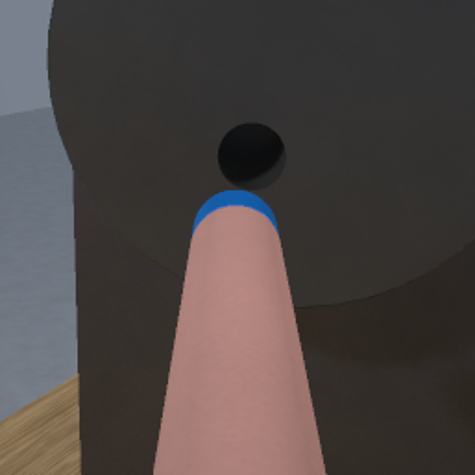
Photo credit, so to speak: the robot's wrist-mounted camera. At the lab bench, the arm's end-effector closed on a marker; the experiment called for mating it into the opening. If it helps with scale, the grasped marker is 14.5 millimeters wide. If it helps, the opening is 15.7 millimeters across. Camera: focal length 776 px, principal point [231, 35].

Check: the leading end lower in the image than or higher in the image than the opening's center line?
lower

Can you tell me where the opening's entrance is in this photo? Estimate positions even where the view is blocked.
[251, 156]

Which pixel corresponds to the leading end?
[235, 229]

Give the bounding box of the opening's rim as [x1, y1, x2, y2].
[217, 122, 285, 190]

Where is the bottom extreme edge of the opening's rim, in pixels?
[251, 190]

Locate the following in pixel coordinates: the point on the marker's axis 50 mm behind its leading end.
[237, 367]

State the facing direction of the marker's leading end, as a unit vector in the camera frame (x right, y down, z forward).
[0.00, -0.05, 1.00]

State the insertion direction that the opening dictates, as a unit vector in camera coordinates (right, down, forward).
[0.00, -0.05, 1.00]

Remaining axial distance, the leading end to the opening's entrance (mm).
Unclear from nearly end-on: probably 39 to 58 mm. A side view would settle it.

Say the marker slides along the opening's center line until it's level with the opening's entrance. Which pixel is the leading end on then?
[234, 173]

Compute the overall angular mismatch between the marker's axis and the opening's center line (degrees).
0°
